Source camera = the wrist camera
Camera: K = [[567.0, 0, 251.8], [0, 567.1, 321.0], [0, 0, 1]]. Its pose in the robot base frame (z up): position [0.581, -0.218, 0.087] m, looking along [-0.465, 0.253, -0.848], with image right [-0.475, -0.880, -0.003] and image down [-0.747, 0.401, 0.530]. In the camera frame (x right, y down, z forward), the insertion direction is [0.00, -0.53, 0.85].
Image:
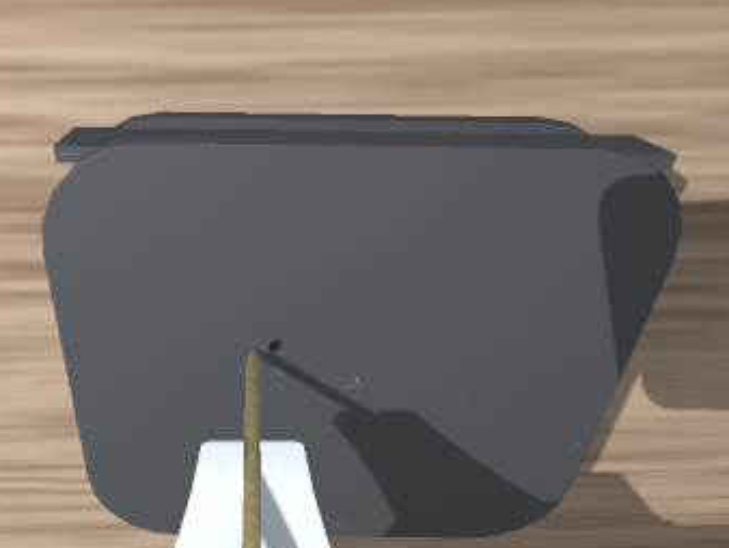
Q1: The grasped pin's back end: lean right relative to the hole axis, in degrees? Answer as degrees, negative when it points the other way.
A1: -0.2
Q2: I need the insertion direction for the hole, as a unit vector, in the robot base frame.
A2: [0.00, 0.00, -1.00]
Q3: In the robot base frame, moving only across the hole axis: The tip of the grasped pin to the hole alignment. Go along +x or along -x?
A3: -x
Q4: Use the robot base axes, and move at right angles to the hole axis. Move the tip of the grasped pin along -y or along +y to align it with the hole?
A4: -y
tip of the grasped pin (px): (253, 349)
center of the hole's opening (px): (276, 347)
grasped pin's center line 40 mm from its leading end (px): (251, 513)
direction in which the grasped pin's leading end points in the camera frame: [0.01, -0.53, 0.85]
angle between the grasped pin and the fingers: 21.5°
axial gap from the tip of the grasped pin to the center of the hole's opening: 0.6 mm
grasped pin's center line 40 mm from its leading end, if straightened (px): (252, 513)
